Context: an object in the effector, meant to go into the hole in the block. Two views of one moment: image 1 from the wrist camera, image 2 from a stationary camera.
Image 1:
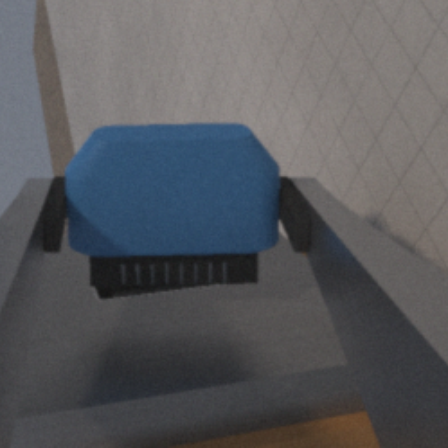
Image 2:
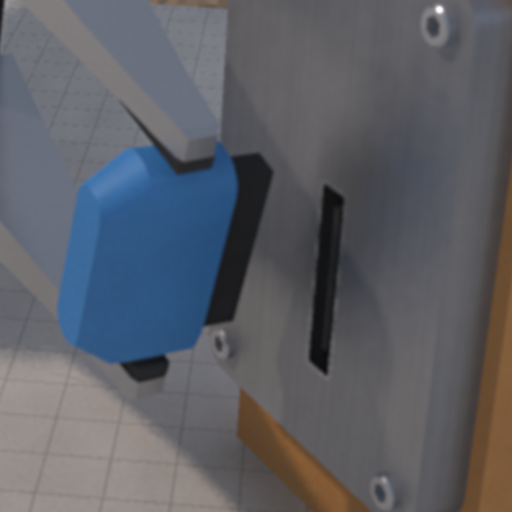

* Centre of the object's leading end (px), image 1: (173, 278)
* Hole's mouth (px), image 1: (172, 283)
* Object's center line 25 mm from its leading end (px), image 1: (171, 135)
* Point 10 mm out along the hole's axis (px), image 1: (172, 230)
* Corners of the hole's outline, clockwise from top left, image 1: (94, 285), (239, 267), (249, 280), (99, 300)
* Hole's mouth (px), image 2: (326, 281)
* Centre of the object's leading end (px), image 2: (247, 239)
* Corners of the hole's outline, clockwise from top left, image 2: (323, 182), (345, 197), (328, 378), (308, 360)
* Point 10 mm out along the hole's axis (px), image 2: (263, 296)
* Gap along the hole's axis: 6.6 mm
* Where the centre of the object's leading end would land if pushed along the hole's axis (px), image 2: (286, 230)
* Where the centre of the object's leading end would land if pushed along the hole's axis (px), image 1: (173, 315)
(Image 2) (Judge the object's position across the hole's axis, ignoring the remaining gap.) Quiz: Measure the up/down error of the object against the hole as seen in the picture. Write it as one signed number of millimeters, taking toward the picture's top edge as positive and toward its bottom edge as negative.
+8.1 mm
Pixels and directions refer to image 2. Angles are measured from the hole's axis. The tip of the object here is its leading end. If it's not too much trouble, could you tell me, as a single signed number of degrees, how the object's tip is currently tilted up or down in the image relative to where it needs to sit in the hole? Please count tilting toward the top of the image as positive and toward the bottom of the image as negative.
-3°
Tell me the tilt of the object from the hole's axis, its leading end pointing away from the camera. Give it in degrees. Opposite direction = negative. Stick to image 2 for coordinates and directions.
-1
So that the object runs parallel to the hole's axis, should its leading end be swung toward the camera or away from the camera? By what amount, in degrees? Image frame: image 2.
Away, 1 degree
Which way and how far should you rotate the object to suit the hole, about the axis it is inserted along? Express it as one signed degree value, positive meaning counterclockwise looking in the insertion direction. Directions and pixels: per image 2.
+14°
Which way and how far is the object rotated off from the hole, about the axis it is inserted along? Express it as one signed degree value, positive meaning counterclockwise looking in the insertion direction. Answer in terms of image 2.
-14°
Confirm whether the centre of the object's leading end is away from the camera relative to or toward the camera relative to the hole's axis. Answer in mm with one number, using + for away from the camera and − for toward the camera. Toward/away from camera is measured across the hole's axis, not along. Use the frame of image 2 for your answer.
7.0
